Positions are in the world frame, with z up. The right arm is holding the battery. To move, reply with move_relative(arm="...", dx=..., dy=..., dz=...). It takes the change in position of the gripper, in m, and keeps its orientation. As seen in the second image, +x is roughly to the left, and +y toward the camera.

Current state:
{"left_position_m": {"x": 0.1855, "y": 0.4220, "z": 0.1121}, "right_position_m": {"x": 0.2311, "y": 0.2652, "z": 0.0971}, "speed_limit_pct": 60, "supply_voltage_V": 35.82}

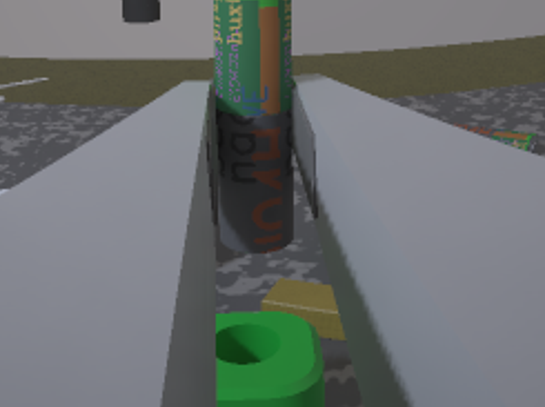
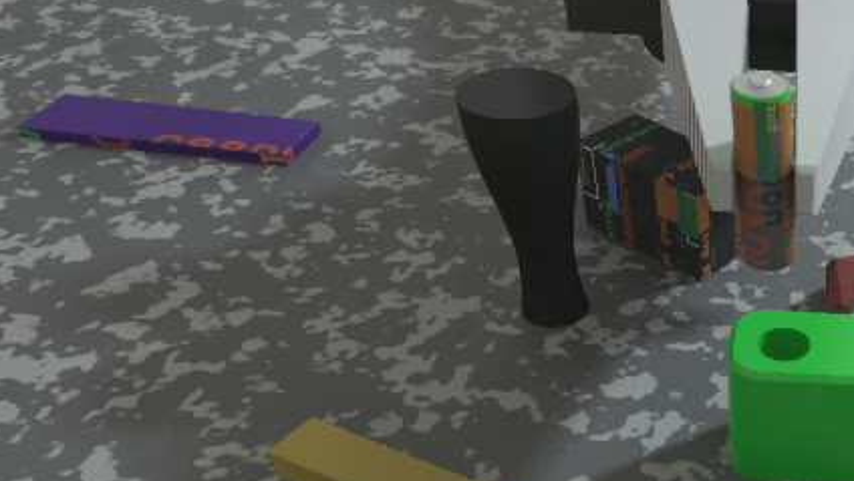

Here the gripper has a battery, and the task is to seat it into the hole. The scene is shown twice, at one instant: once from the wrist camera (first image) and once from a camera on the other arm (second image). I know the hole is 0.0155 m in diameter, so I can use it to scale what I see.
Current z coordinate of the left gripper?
0.1121 m
